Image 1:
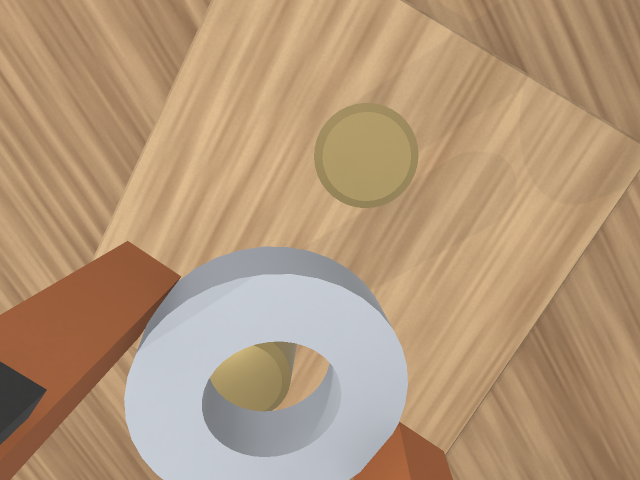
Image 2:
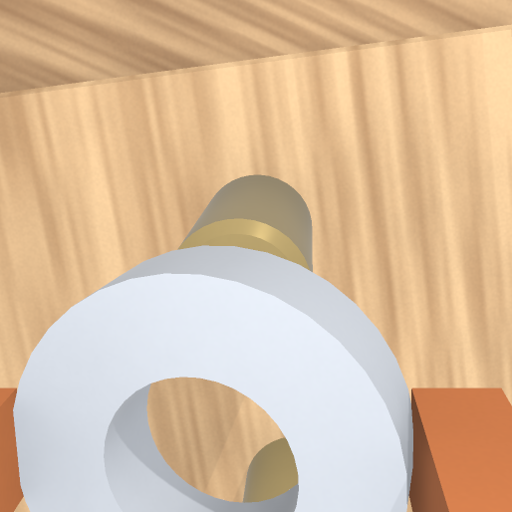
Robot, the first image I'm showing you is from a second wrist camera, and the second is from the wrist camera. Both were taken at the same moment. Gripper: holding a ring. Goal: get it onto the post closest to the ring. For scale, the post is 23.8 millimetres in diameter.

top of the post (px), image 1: [242, 380]
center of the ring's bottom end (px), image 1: [269, 360]
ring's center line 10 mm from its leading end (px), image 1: [272, 390]
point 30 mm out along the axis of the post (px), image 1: [212, 464]
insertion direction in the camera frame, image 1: [0.00, -0.21, 0.98]
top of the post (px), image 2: [238, 294]
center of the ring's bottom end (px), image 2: [231, 421]
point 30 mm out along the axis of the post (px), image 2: [213, 376]
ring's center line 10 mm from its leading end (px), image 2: [207, 458]
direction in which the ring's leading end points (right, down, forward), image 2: [0.21, -0.21, 0.95]
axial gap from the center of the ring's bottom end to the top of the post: 13.0 mm
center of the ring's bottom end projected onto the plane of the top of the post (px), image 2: [239, 382]
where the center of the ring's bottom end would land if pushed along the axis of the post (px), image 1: [277, 334]
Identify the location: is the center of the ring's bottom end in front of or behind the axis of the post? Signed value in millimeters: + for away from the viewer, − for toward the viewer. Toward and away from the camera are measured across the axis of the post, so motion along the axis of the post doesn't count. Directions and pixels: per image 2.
14.6
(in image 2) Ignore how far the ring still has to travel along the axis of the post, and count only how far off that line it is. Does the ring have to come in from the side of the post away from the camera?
Yes
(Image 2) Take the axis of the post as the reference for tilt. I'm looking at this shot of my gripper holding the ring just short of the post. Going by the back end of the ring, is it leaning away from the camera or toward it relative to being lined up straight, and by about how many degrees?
Away from the camera, 3°
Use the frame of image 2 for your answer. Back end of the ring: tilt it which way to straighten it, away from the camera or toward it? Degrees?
Toward the camera, 3°
